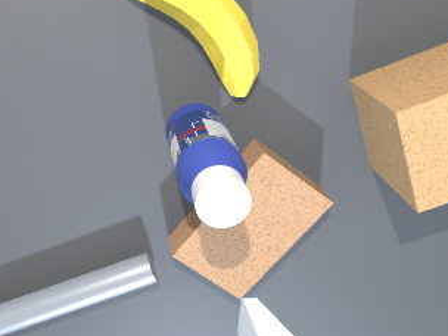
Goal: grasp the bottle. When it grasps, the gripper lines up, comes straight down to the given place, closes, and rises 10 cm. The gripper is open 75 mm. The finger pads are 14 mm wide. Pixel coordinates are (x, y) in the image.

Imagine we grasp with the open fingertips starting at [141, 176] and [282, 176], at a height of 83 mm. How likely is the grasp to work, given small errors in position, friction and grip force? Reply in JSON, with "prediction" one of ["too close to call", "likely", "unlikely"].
{"prediction": "likely"}
